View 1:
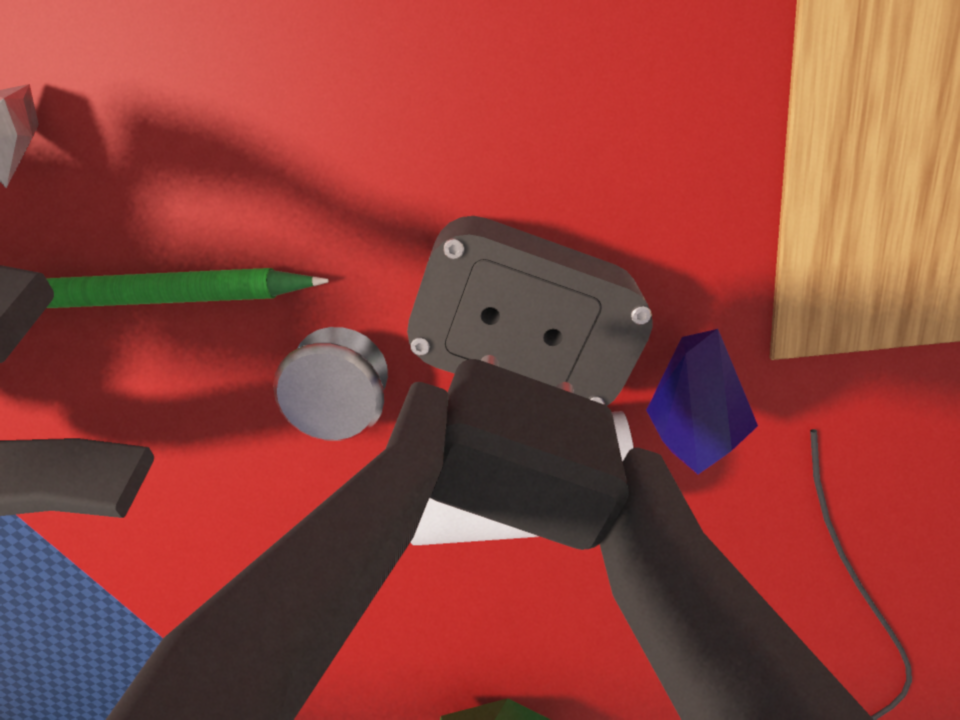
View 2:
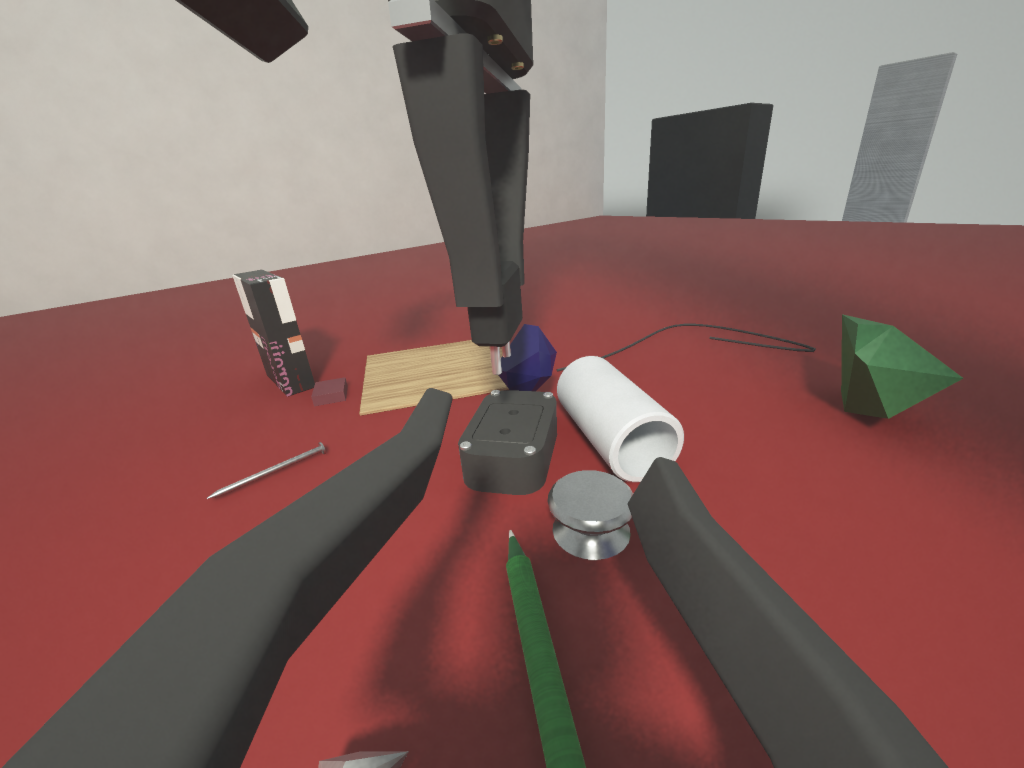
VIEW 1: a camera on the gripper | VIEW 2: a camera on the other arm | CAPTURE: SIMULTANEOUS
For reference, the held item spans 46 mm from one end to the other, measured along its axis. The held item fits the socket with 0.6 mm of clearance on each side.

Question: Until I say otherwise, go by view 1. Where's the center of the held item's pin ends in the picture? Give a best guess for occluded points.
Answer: [527, 375]

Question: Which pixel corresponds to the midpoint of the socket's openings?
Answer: [521, 326]

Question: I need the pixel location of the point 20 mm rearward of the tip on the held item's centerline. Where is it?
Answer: [525, 419]

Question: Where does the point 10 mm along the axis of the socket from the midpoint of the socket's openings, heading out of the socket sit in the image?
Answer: [522, 341]

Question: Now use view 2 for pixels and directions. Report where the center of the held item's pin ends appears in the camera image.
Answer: [502, 364]

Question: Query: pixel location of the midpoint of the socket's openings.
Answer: [509, 421]

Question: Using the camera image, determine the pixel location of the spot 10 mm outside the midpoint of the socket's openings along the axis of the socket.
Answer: [508, 404]

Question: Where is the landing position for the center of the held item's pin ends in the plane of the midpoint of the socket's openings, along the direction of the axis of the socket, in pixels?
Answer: [507, 421]

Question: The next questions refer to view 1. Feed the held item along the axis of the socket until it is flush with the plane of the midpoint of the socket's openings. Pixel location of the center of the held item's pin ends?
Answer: [523, 322]

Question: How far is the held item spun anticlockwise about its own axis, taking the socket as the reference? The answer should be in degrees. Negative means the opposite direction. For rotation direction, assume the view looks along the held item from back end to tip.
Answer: 0.0

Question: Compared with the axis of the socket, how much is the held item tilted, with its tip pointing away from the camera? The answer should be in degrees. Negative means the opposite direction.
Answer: +1.0

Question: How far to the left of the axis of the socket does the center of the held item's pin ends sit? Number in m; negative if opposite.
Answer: -0.0006

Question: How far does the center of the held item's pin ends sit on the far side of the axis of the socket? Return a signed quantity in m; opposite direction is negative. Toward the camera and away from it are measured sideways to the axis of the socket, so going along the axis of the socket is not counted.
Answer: -0.0012

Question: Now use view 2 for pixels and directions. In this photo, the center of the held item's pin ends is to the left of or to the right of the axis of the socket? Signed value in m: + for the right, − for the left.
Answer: -0.0012
